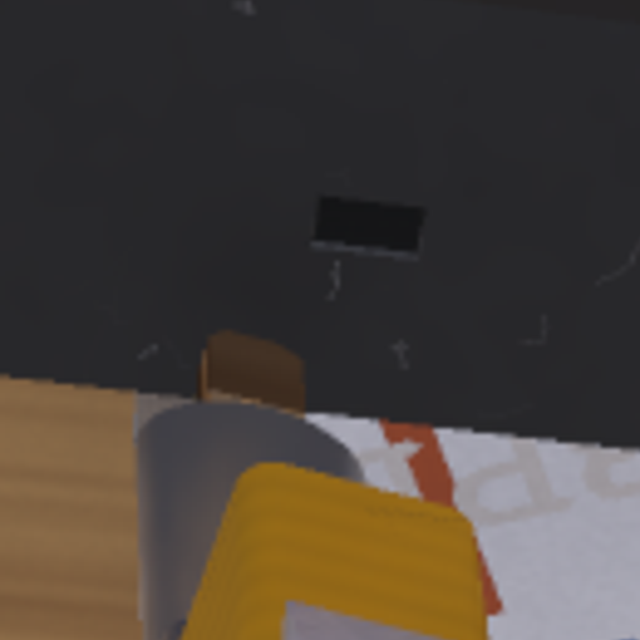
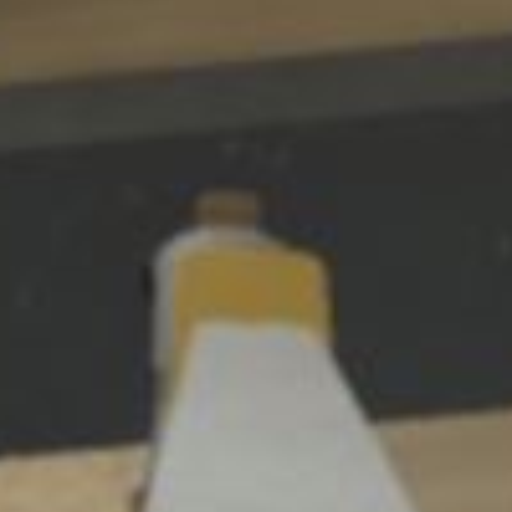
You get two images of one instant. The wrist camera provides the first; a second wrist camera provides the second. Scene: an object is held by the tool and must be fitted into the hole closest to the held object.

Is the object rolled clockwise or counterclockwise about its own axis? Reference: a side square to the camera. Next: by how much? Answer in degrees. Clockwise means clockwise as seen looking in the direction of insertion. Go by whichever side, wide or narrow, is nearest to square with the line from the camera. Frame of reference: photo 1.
clockwise, 18.0 degrees
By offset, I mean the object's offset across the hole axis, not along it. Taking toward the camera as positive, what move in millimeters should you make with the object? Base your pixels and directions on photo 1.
5.2 mm
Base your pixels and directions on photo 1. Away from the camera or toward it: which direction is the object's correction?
Toward the camera.
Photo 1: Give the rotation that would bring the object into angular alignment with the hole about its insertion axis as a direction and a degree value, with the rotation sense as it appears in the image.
anticlockwise 9.3 deg
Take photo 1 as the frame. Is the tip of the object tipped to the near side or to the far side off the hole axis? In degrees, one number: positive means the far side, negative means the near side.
13.9
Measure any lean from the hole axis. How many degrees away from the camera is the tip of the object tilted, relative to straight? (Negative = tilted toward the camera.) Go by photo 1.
13.9°
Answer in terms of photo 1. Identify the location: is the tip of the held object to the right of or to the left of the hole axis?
left
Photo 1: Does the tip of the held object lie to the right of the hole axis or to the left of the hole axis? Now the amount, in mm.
left, 4.8 mm
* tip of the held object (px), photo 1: [248, 348]
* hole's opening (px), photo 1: [369, 227]
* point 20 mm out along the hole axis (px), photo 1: [368, 582]
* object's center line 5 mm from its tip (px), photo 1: [249, 406]
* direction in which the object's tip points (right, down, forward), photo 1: [0.00, -0.58, 0.82]
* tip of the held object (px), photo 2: [227, 199]
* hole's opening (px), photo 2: [177, 283]
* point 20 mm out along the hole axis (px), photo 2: [162, 364]
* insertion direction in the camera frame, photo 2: [0.01, -0.11, 0.99]
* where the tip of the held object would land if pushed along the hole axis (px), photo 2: [227, 195]
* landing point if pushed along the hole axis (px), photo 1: [249, 323]
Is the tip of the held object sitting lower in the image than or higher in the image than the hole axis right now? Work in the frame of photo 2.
higher
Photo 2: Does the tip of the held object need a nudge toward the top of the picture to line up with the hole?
no
